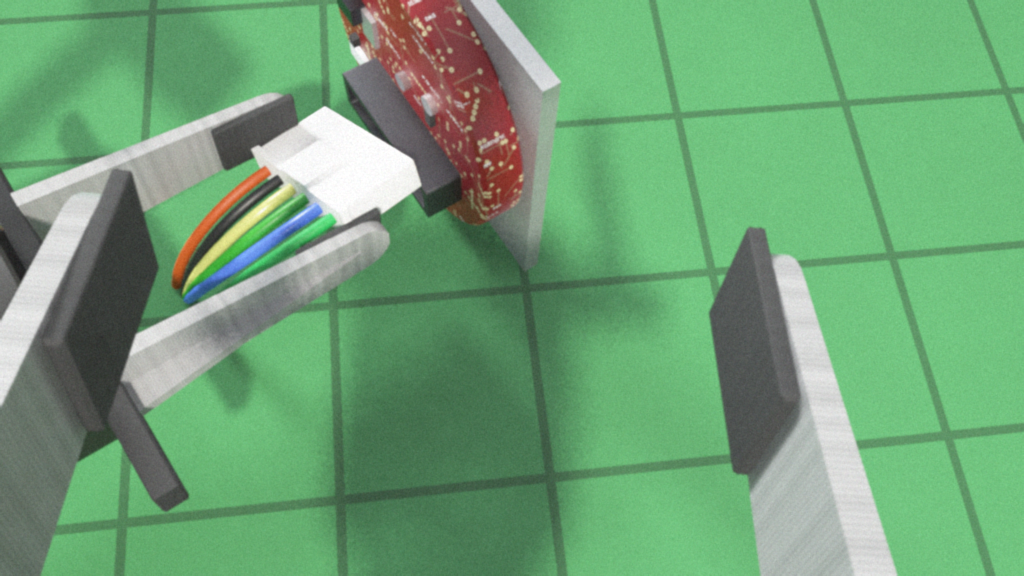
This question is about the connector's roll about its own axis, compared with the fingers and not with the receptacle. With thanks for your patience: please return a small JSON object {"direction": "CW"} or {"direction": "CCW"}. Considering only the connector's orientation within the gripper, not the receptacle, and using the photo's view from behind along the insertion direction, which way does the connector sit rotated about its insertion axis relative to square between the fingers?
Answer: {"direction": "CCW"}

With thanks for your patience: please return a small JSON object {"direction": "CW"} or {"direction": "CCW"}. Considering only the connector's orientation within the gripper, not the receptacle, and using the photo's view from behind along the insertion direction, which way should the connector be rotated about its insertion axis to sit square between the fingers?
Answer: {"direction": "CW"}

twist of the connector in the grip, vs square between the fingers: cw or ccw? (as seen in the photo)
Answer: ccw

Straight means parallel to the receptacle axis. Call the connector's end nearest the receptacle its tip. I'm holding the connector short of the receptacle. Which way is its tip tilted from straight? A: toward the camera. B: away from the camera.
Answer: B

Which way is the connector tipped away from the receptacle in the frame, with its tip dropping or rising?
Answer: rising

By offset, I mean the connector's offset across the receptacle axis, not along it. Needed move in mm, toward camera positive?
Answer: -4 mm

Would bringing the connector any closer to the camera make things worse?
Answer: Yes

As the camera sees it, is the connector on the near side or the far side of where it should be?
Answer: the near side

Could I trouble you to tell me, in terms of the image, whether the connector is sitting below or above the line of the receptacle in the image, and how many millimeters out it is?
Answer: Above, 2 mm

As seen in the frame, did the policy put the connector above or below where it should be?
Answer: Above

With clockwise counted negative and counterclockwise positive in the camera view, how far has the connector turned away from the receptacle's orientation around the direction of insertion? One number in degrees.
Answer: +23°

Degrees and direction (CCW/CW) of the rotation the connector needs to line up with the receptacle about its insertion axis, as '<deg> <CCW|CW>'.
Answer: 23 CW

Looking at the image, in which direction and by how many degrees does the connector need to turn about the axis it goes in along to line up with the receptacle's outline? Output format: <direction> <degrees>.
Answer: clockwise 23
